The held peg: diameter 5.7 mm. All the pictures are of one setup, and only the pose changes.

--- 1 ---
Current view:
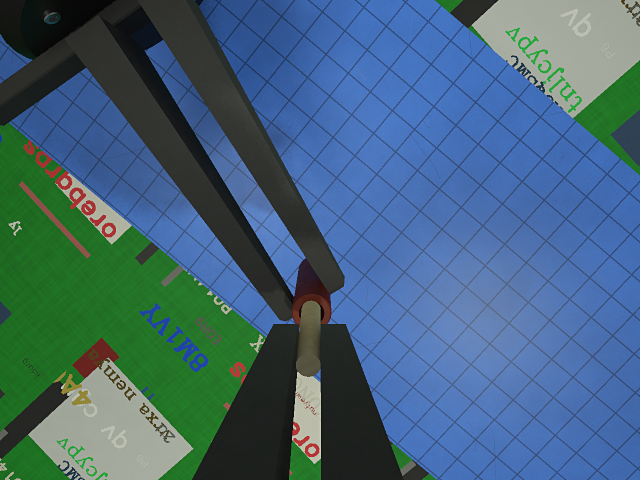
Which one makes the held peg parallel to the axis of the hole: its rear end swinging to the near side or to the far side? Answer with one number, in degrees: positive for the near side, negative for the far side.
0
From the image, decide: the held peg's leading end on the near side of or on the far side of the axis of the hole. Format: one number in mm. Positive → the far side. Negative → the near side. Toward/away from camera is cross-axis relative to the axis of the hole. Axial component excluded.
-1.5
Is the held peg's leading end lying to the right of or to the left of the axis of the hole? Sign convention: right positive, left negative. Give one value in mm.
-0.2
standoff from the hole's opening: 1.0 mm

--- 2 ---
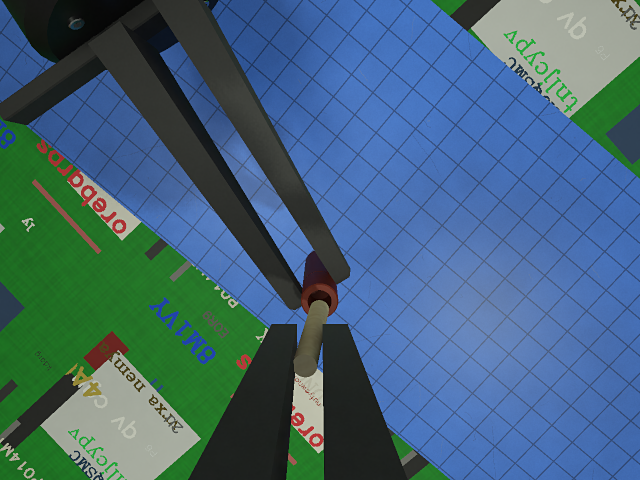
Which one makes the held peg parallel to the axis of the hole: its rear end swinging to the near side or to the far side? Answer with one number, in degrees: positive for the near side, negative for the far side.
1
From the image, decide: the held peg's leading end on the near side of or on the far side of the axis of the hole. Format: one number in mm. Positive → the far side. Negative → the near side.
-1.4
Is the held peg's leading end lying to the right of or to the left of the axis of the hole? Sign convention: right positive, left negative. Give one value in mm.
-0.1
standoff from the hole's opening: 10.3 mm

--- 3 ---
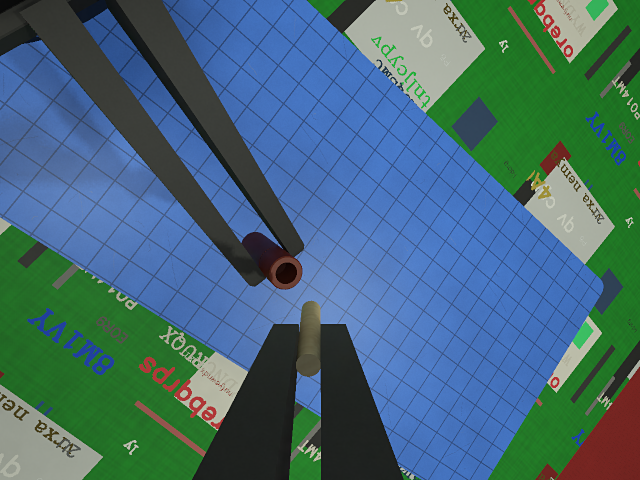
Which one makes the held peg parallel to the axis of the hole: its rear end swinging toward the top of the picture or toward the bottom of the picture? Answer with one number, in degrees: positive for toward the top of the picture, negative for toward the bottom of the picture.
0
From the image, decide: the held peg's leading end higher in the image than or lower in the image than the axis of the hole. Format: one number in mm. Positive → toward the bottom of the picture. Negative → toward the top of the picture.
4.7
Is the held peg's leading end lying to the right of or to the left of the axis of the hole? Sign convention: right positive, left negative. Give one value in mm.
0.0
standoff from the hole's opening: 24.3 mm

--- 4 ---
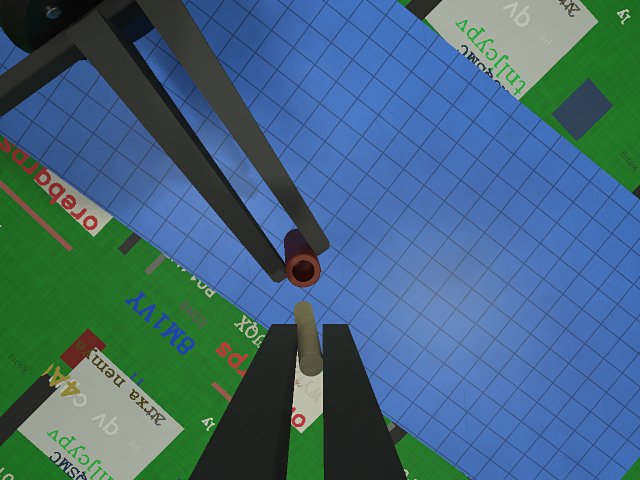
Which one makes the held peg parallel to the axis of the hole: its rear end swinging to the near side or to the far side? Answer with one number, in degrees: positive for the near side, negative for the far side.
0
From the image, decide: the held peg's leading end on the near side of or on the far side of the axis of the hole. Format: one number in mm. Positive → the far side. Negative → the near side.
5.4
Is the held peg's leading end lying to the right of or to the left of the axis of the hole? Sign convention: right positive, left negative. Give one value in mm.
-2.1
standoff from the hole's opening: 21.7 mm

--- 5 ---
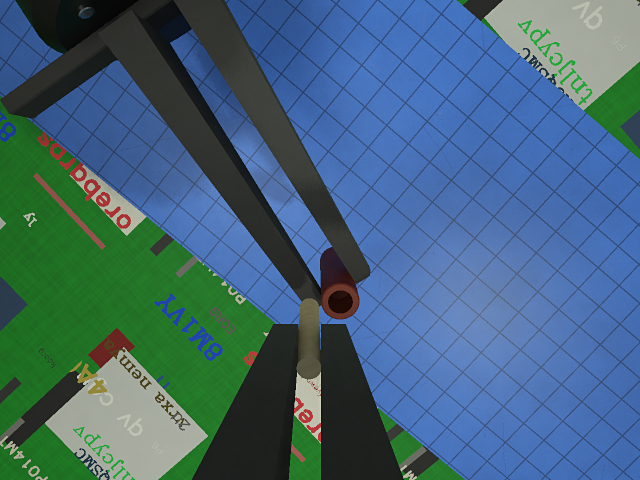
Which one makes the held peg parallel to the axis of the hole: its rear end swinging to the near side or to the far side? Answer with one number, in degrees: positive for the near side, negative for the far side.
2
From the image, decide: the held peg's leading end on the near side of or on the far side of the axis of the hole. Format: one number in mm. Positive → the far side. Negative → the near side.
-1.1
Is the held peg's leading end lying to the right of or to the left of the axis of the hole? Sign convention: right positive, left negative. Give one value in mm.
-9.5
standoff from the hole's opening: 5.7 mm

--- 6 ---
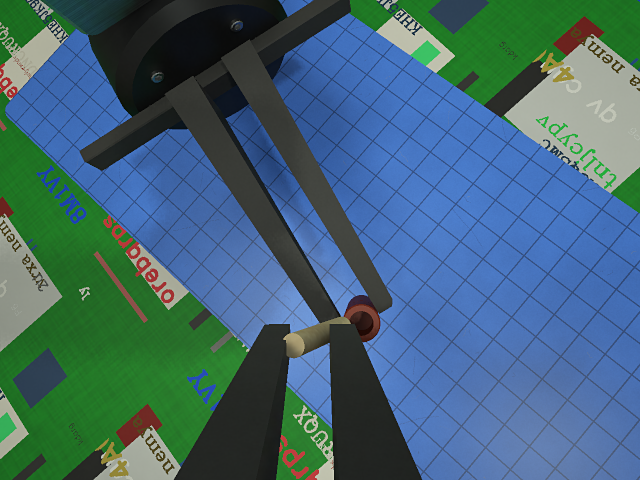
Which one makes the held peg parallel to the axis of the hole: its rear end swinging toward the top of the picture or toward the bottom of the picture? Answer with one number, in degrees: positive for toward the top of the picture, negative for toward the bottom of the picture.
0
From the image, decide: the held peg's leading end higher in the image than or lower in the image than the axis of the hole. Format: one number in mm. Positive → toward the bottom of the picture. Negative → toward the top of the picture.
-0.2
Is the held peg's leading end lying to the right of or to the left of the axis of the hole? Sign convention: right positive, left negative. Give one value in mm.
-5.6
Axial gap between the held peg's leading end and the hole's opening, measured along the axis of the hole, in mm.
Hard to tell when looking along the axis: probably 2 to 18 mm. A look from the side would help.

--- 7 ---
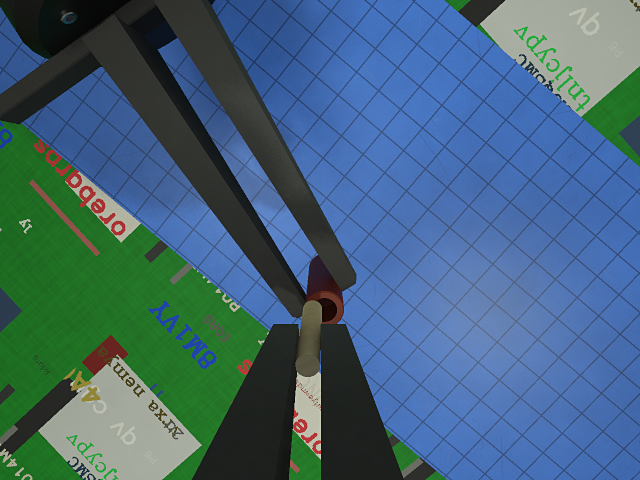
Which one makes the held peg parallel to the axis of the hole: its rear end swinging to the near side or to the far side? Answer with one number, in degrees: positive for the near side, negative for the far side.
0
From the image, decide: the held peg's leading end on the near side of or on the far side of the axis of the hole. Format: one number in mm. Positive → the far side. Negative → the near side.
-1.1
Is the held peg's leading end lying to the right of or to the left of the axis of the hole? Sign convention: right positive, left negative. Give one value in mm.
-3.6
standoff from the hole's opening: 2.6 mm
